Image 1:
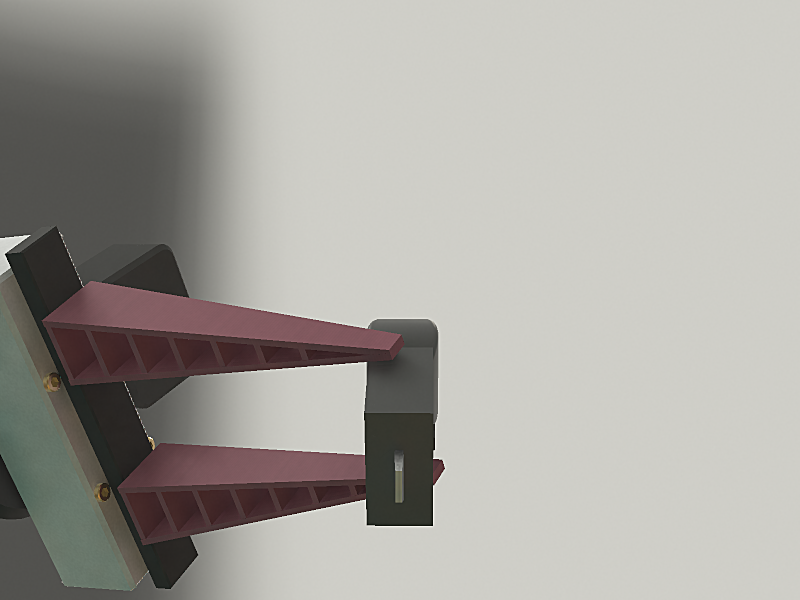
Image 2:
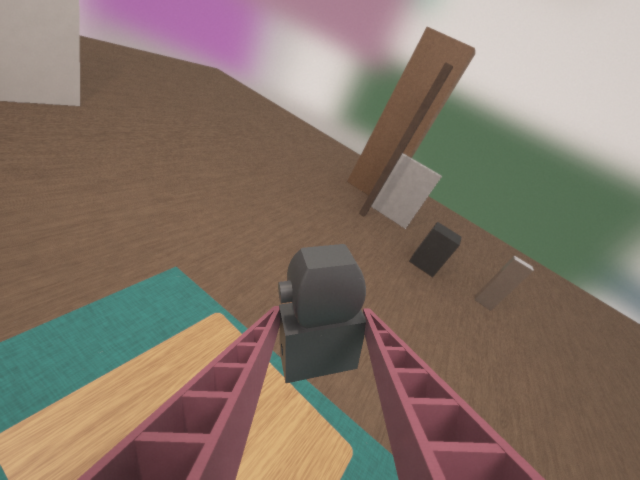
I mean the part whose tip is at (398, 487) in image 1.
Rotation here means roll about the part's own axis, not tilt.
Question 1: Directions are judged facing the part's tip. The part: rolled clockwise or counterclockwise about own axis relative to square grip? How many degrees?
clockwise, 16.0 degrees
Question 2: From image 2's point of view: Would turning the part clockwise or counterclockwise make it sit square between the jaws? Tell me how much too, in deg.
clockwise, 16.0 degrees
